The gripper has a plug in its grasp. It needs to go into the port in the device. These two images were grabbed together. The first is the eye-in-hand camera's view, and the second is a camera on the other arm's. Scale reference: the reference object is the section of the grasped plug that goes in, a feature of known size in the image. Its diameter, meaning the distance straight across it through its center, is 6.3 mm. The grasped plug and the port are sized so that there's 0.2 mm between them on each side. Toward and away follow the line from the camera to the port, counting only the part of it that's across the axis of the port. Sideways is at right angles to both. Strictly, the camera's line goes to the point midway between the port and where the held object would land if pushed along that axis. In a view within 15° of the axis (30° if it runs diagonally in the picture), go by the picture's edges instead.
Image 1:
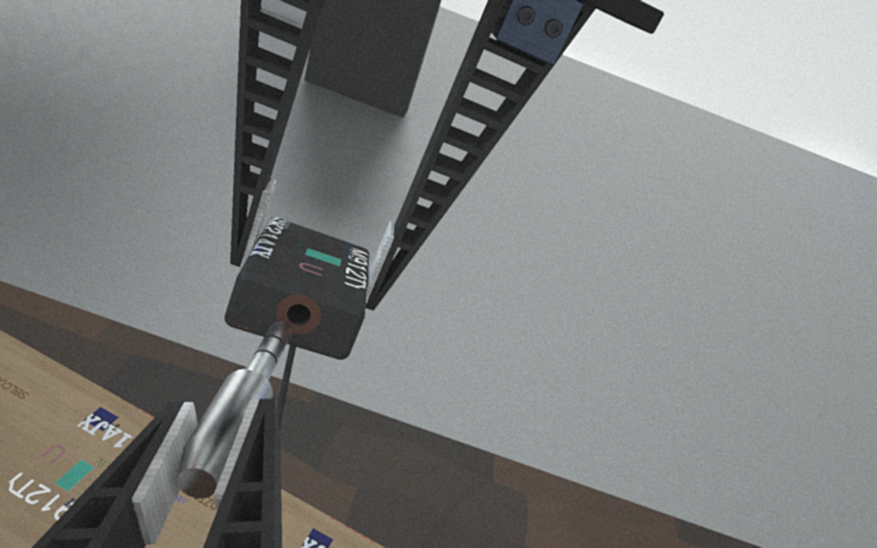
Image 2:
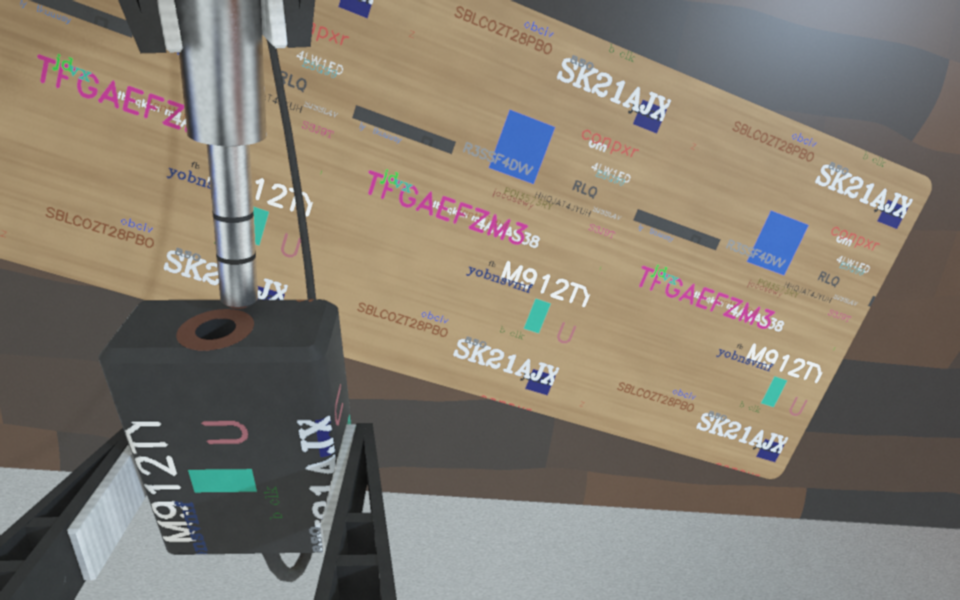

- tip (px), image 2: [239, 302]
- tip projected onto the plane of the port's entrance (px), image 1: [283, 325]
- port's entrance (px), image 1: [298, 314]
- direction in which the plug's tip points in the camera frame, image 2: [-0.11, 0.87, 0.48]
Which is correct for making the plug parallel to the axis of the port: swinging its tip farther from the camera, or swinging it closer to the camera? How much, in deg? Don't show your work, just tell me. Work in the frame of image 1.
2° farther
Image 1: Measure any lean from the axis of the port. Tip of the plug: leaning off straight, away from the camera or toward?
Toward
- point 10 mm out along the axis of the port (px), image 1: [293, 331]
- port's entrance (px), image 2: [215, 328]
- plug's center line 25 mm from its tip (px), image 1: [254, 378]
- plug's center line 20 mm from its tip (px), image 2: [231, 195]
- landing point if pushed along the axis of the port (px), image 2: [241, 313]
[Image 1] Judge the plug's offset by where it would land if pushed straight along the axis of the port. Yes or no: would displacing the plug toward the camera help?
Yes
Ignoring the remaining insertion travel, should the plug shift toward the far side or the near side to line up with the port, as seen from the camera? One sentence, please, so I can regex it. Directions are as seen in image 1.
It should shift toward the near side.
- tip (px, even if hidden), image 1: [281, 329]
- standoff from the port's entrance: 2.3 mm
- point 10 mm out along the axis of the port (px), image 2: [204, 278]
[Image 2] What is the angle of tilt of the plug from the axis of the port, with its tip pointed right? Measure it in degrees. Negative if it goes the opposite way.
-6
